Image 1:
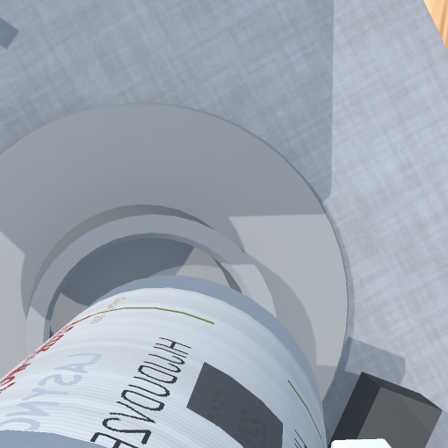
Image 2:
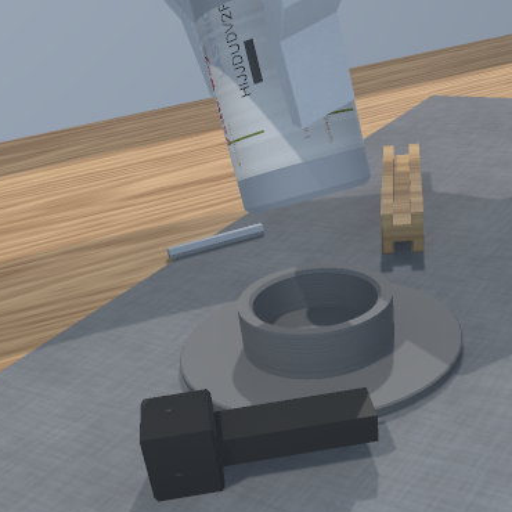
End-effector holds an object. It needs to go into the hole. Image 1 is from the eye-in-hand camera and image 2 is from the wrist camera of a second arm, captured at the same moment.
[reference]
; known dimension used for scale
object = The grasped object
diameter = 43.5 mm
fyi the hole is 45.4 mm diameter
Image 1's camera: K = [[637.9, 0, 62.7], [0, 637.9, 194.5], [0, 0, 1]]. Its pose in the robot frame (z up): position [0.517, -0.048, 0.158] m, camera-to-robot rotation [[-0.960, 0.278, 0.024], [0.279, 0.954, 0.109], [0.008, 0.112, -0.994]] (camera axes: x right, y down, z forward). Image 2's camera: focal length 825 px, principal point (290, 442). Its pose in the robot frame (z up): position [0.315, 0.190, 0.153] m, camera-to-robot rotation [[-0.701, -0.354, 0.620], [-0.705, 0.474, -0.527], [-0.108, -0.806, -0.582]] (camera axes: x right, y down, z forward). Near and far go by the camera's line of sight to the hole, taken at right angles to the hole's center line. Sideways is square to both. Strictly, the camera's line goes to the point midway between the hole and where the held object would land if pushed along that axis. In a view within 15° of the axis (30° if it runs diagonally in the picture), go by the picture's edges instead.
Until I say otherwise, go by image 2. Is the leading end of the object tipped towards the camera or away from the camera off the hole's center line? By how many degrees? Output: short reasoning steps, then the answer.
If it were straight, the object would be seen about 71° from end-on
It's seen about 89° from end-on
Its back end leans 89 - 71 = 18° away from the camera, so its leading end points towards the camera
=> Towards, 18 deg
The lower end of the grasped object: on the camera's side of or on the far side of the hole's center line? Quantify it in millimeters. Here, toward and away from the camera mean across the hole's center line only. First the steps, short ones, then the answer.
Image 2: leading end at (308, 198), hole at (314, 296)
Image 1: leading end at (181, 401), hole at (151, 339)
Let g be the gap along the axis, d the offset away from image 2's camera, and s the offset to the right in image 2
s ≈ 1.4 mm
In image 2 it looks 32.1 mm out along the axis: 0.9 g + 0.43 d = 32.1
In image 1 it looks 11.1 mm out along the axis: 0.36 g - 0.73 d - 0.59 s = 11.1
Solving: g = 35.2 mm, d = 1.0 mm
=> Far side, 1.0 mm
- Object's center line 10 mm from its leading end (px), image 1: (170, 427)
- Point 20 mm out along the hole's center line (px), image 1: (166, 375)
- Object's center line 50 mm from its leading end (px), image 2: (270, 39)
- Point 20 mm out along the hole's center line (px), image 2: (309, 243)
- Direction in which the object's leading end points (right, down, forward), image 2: [0.25, 0.93, 0.28]
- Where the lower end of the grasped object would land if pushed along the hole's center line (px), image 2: (318, 294)
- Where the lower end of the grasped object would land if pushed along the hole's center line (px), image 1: (150, 332)
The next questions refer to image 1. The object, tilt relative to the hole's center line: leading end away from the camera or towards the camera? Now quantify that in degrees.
Away, 9 deg
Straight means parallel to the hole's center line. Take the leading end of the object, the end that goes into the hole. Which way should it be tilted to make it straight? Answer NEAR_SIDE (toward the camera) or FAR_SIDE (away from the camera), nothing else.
NEAR_SIDE
